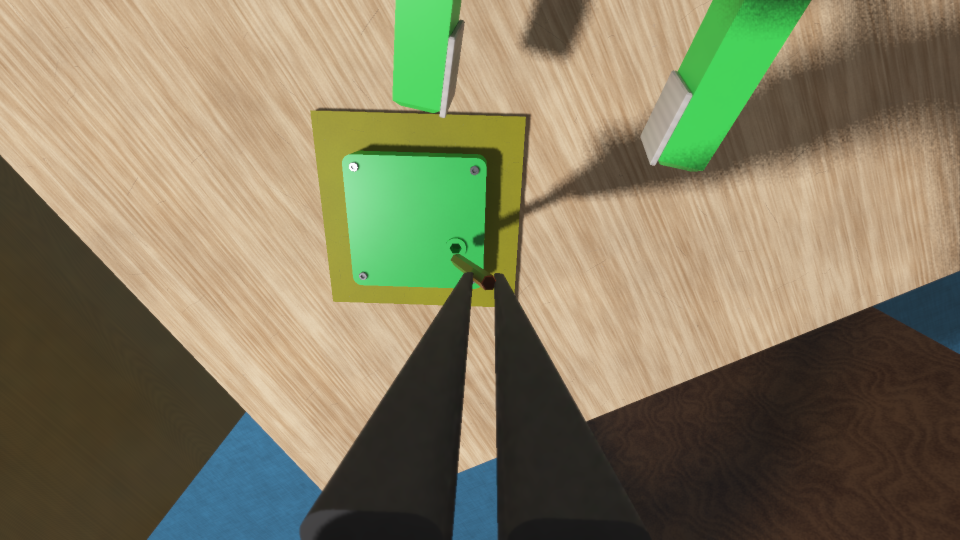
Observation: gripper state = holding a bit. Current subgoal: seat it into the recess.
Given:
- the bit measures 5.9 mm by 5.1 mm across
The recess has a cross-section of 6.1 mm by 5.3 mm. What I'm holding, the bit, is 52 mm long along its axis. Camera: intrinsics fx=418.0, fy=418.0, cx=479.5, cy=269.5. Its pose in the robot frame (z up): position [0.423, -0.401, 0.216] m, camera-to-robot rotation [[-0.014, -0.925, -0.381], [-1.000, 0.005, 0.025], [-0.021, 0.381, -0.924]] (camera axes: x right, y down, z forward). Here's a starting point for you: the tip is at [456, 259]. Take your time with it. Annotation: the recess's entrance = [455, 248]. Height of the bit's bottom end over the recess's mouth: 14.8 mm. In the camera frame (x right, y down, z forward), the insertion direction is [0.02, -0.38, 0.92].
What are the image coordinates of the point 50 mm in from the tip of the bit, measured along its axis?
[487, 282]
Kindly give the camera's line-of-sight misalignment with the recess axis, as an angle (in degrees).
20°
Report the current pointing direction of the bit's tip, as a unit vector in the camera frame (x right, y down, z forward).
[-0.27, -0.18, 0.95]
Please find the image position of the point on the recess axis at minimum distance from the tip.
[453, 259]
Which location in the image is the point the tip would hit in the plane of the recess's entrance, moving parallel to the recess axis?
[458, 248]
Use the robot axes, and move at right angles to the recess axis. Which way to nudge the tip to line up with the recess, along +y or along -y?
+y
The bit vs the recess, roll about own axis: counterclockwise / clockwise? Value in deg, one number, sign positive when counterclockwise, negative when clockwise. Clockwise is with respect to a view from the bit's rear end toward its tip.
0
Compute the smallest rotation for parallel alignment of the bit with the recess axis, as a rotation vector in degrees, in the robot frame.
[-17, -11, 0]
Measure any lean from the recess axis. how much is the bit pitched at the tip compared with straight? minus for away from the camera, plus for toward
-15°
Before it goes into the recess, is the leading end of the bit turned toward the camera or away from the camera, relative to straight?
away
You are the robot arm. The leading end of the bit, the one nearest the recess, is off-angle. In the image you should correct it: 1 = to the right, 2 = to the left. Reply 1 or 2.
1
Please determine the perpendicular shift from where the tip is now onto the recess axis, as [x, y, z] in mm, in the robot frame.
[0.2, 1.6, 0.0]
